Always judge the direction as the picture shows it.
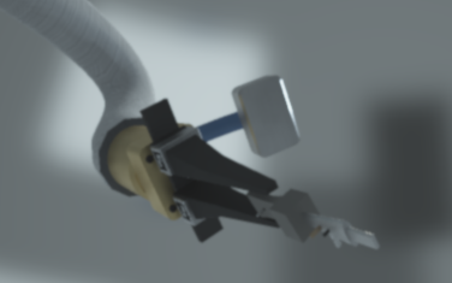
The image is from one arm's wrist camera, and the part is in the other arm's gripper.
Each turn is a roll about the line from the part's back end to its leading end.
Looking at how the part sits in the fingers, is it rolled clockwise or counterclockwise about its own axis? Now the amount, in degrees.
Counterclockwise, 10°
